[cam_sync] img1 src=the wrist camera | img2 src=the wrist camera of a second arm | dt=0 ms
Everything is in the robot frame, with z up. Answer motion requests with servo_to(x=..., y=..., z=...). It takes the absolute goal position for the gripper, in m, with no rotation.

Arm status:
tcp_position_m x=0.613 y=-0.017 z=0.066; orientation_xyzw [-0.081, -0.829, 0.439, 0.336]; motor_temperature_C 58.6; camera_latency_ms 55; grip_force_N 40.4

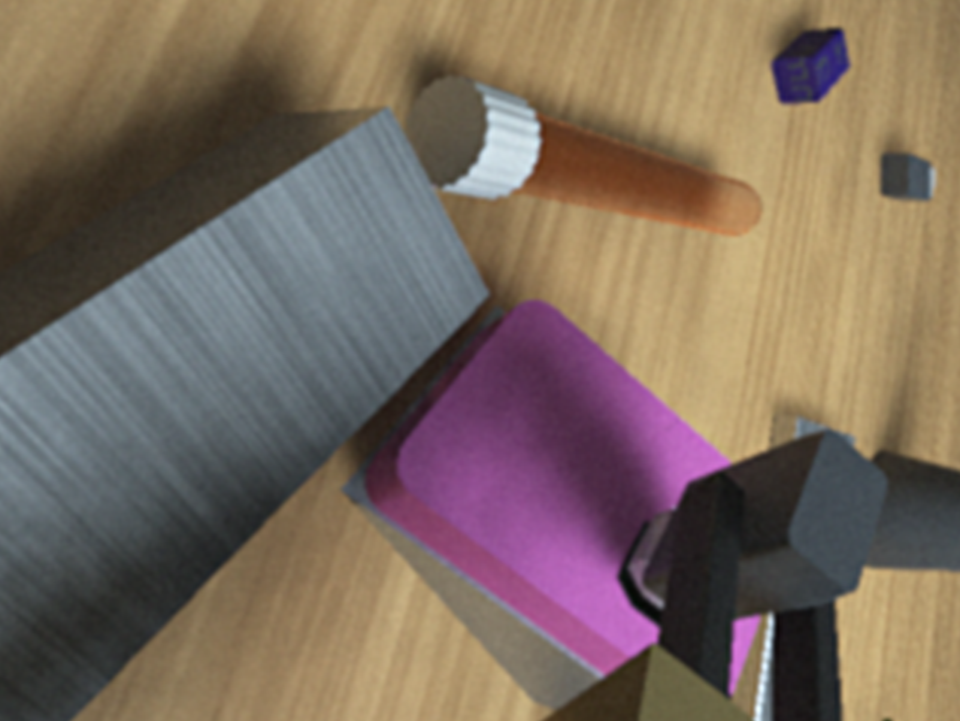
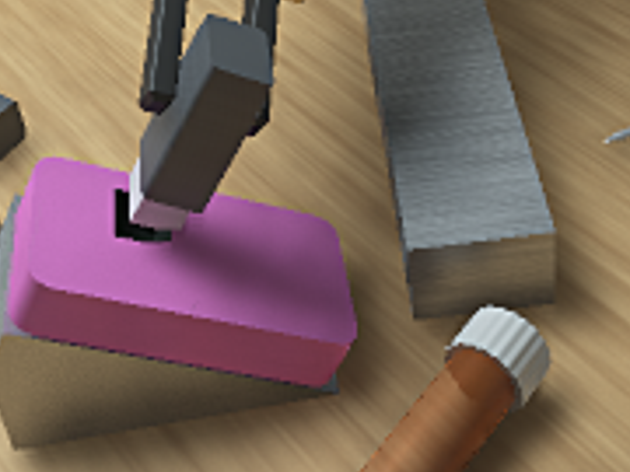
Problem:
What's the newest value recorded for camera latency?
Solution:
55 ms
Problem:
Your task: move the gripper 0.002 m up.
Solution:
servo_to(x=0.613, y=-0.017, z=0.068)
